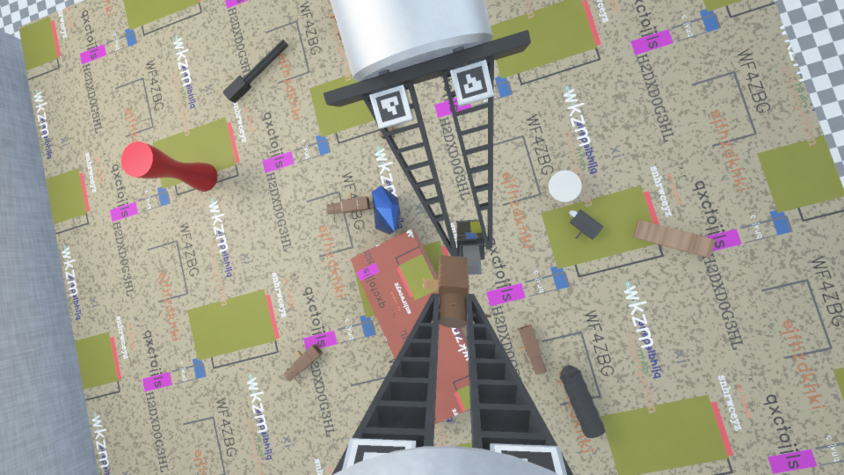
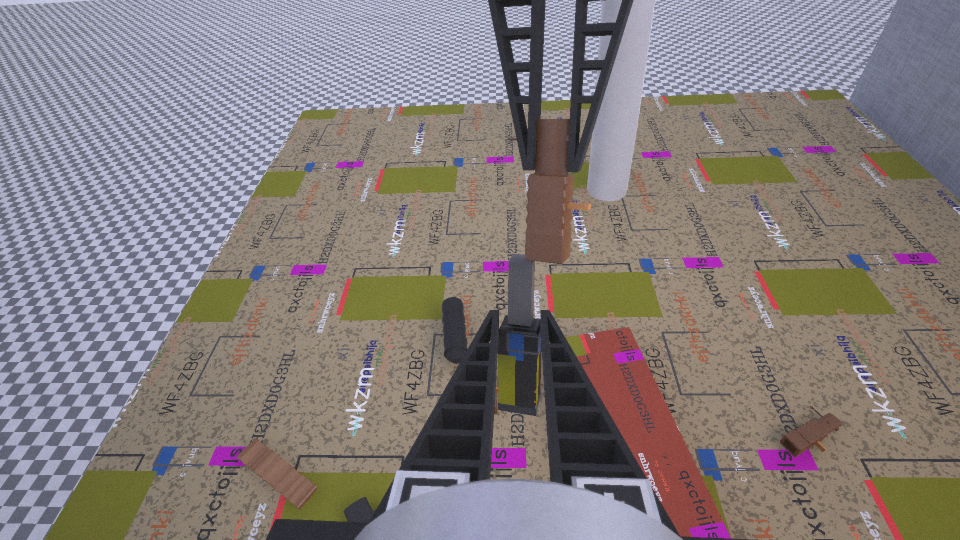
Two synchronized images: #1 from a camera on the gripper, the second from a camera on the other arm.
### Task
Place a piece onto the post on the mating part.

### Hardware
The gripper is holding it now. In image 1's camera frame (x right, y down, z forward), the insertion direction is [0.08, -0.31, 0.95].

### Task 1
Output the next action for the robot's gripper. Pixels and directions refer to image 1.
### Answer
Swing the piece's tail end 6° toward the camera, pivoting on its leading end. Twist it 8° counterclockwise, as seen from its tail end. Shift the piece 9.3 mm right and 2.8 mm away from the camera. Then slide it straight on.
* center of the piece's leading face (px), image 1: [452, 265]
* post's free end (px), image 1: [472, 269]
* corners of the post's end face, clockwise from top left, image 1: [466, 266], [478, 265], [479, 273], [466, 273]
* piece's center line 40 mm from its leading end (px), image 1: [452, 315]
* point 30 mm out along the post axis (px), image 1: [475, 298]
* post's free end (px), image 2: [521, 256]
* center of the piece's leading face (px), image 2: [547, 258]
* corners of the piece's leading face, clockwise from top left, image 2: [524, 260], [533, 252], [570, 256], [562, 264]
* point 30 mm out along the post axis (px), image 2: [523, 169]
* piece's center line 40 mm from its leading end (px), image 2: [553, 134]
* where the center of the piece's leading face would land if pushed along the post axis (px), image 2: [547, 261]
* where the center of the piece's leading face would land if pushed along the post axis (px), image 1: [452, 264]
